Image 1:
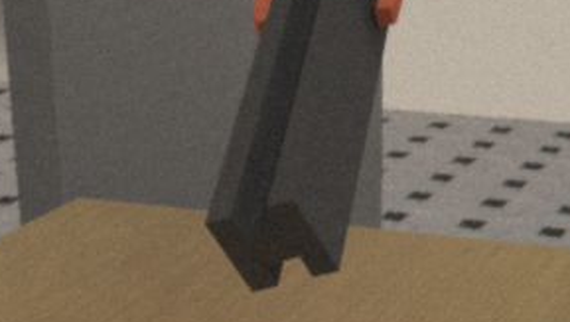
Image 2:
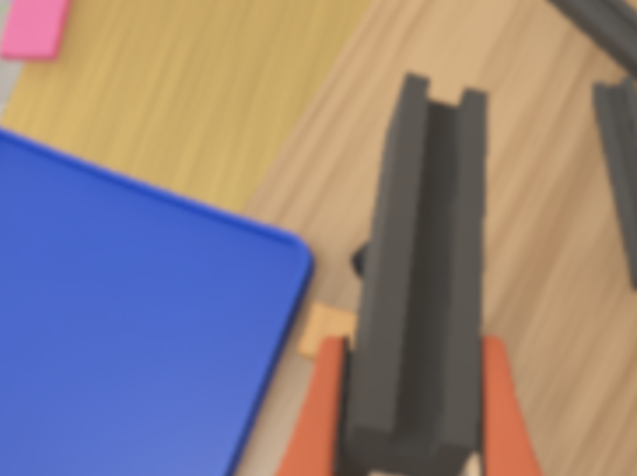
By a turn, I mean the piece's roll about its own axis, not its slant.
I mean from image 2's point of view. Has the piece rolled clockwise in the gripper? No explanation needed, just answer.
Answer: Yes
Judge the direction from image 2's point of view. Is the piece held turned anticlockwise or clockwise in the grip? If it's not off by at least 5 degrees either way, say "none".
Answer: Clockwise
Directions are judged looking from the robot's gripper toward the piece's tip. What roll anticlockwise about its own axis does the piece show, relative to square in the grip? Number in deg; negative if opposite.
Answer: -16
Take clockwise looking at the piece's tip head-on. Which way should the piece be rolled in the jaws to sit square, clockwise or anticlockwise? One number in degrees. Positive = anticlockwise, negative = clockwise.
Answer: -16
